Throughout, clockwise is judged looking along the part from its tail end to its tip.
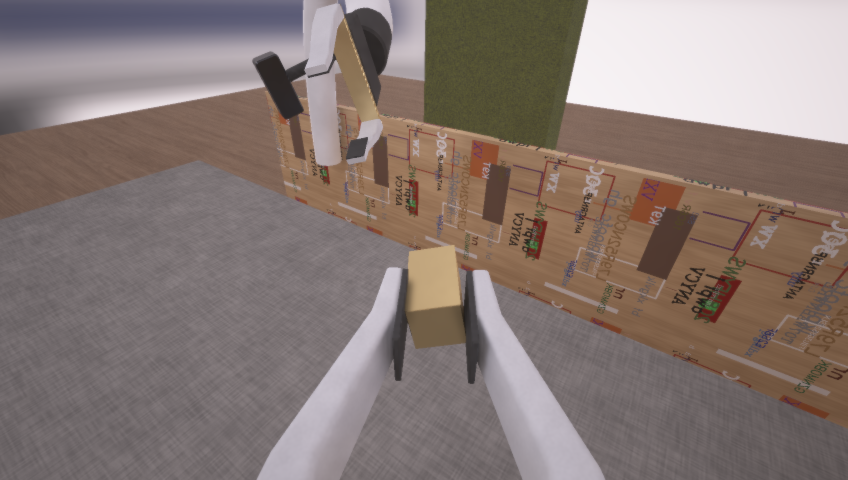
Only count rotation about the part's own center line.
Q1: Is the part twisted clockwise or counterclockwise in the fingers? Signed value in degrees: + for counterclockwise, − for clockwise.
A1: 10
